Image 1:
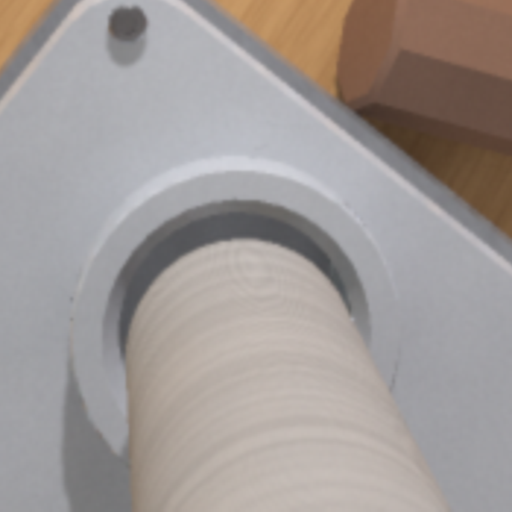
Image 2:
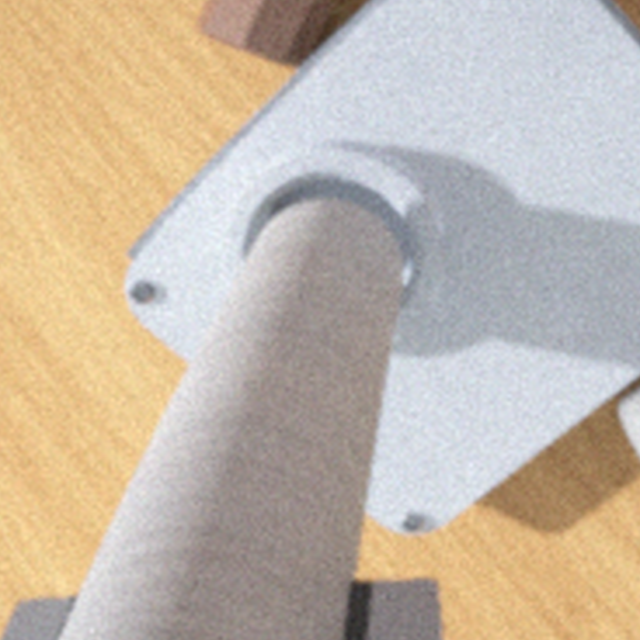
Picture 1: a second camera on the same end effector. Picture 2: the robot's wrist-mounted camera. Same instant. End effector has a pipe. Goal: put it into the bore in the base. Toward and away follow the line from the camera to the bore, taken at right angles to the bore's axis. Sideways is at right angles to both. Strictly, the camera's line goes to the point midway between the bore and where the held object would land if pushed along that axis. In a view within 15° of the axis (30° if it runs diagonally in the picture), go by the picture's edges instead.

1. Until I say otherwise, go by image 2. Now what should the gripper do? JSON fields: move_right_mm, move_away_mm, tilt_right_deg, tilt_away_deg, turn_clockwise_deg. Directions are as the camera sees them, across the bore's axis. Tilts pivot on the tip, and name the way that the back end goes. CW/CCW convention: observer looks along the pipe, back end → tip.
{"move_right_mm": -0.1, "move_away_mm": -0.2, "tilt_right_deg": -1, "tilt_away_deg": 0, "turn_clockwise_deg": 0}
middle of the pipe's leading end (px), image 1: (240, 356)
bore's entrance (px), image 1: (237, 336)
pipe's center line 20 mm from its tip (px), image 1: (258, 421)
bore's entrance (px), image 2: (331, 257)
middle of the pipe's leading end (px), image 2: (326, 271)
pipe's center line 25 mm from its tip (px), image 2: (306, 328)
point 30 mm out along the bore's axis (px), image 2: (306, 322)
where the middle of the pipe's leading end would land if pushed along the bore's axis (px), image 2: (332, 258)
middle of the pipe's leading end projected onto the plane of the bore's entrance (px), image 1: (235, 337)
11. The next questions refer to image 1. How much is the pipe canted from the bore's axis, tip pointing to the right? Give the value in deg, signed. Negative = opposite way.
0
